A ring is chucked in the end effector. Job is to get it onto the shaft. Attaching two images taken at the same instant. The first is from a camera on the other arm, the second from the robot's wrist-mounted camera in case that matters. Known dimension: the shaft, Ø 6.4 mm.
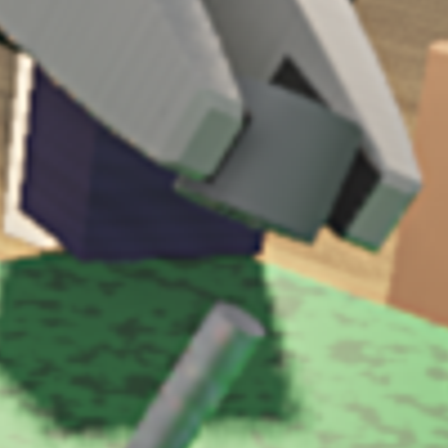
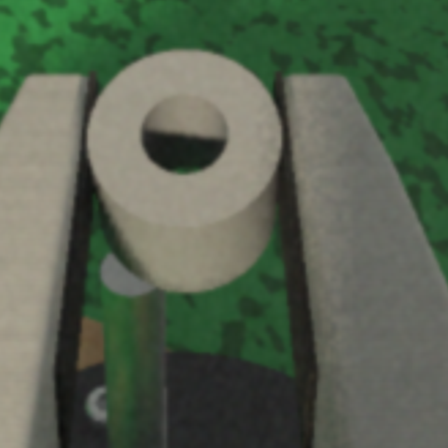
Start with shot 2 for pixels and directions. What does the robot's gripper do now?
Tilt the ring's rear end 20 degrees farther from the camera, pivoting on its leading end. Shift the ring 0.0054 m left and 0.0020 m farther from the camera. Then push it straight on.
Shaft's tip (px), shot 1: (239, 319)
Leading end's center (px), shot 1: (243, 218)
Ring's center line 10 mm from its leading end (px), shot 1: (280, 133)
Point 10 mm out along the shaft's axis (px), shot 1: (287, 245)
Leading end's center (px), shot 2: (187, 204)
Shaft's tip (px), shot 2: (132, 269)
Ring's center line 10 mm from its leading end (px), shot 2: (185, 153)
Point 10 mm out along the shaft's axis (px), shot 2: (130, 193)
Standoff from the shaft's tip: 0.0104 m
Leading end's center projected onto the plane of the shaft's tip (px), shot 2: (187, 284)
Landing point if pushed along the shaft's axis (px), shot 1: (195, 295)
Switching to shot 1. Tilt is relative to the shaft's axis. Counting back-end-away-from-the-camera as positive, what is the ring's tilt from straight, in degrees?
18 degrees
